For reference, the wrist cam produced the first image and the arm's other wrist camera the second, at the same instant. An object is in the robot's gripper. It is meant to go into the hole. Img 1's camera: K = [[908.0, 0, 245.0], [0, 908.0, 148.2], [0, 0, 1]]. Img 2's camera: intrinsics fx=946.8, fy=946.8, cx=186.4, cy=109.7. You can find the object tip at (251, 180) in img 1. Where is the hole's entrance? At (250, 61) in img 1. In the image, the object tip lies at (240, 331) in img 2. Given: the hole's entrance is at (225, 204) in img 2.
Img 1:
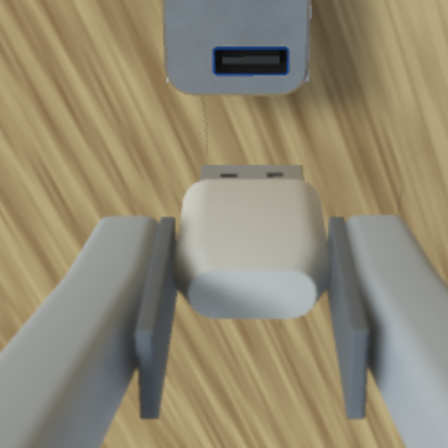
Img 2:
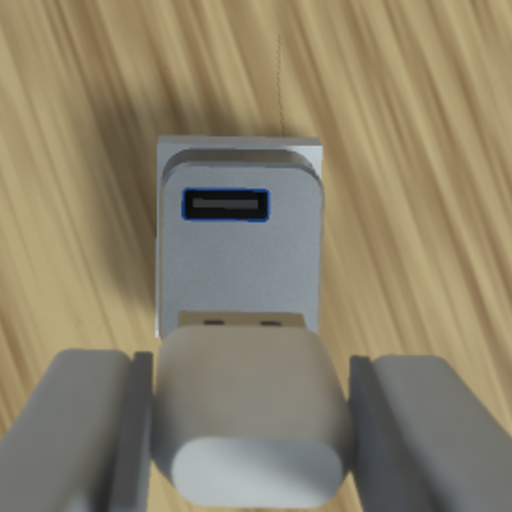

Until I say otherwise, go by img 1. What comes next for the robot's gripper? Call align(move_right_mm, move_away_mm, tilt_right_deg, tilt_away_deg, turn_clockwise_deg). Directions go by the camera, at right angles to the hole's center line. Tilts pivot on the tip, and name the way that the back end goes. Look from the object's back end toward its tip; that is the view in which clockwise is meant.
align(-0.1, 0.1, 0, 0, 0)
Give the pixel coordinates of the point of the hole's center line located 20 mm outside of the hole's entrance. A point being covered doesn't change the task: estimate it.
(250, 85)
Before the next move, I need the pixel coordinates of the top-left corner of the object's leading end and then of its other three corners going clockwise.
(200, 164), (303, 164), (302, 195), (201, 195)
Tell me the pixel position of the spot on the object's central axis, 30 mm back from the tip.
(252, 262)
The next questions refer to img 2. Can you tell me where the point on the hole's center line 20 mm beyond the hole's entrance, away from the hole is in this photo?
(228, 228)
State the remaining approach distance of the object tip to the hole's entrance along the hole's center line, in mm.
75.1 mm
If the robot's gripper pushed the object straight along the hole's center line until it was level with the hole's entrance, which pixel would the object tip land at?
(225, 205)
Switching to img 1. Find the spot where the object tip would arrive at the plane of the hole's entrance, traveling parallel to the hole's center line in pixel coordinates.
(251, 60)
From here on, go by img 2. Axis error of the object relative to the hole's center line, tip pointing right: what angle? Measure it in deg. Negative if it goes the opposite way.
0.0
